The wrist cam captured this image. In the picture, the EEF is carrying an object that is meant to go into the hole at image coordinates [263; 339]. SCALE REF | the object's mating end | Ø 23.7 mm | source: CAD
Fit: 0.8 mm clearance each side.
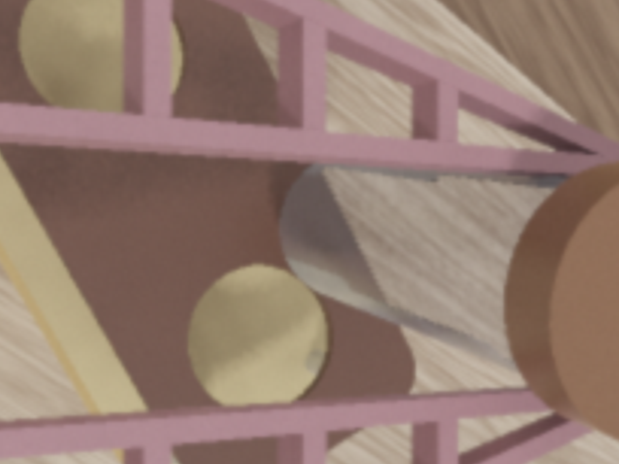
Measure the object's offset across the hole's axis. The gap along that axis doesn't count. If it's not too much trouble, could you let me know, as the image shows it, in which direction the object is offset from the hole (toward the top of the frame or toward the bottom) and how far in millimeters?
Toward the top of the frame, 19.0 mm
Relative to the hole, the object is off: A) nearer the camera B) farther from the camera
B
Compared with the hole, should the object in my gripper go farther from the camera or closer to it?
It should go closer to the camera.
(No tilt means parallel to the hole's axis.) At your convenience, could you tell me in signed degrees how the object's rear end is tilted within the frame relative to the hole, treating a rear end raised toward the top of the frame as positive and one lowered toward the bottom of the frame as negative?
-7.8°
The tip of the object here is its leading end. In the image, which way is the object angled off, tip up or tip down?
Tip up
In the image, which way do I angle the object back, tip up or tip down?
Tip down
